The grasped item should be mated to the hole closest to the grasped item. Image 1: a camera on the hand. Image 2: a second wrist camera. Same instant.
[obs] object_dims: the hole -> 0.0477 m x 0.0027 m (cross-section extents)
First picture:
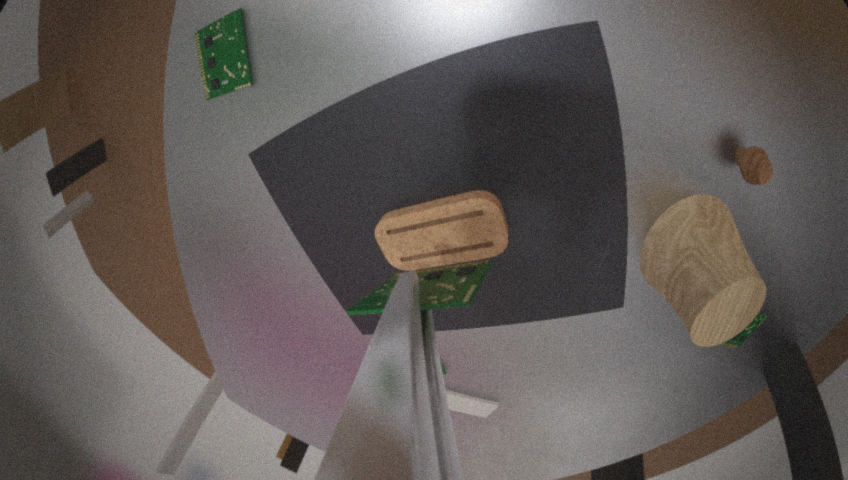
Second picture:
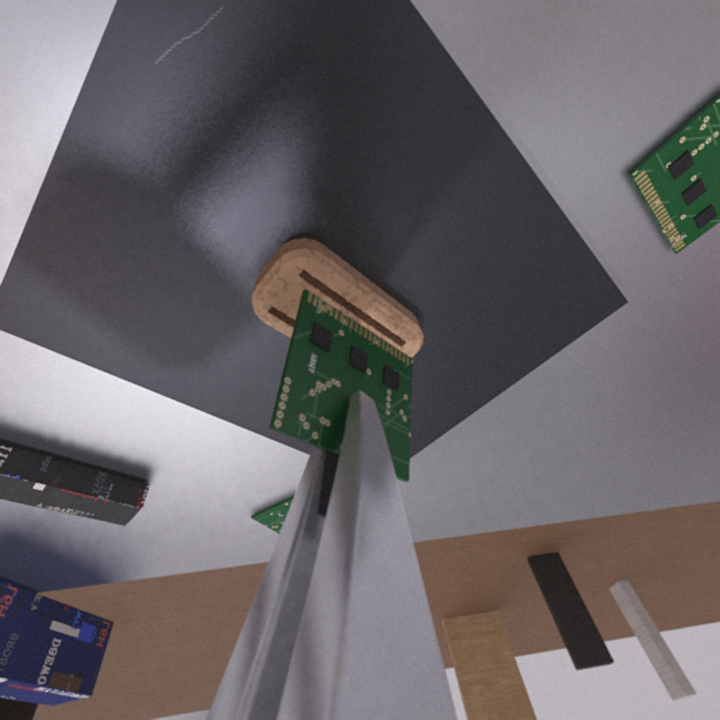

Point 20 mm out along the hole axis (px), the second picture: (365, 348)
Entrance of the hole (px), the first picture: (444, 252)
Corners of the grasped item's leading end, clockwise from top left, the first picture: (397, 273), (490, 259), (491, 263), (398, 276)
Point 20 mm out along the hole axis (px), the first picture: (435, 280)
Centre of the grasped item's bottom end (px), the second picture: (363, 327)
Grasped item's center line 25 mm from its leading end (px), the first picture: (421, 289)

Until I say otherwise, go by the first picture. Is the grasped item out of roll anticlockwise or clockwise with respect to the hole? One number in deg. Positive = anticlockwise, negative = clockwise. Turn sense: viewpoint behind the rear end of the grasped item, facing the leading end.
0
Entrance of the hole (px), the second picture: (357, 312)
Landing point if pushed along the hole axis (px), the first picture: (445, 254)

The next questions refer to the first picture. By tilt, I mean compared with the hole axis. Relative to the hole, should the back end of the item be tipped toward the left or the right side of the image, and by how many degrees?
Toward the right side, 12 degrees

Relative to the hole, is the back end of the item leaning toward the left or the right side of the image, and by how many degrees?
Toward the left side, 12 degrees
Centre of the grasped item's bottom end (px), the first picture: (441, 268)
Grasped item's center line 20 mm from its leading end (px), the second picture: (356, 381)

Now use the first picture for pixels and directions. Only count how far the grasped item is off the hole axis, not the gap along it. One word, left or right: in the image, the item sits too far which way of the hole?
right

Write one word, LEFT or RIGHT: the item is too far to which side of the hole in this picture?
RIGHT

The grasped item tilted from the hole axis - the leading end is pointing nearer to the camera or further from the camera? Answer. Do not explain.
Further

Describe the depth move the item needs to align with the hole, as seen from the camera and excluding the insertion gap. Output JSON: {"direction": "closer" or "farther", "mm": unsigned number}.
{"direction": "closer", "mm": 1}
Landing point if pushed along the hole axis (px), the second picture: (358, 309)
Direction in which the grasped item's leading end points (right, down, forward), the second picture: [0.10, -0.84, 0.54]
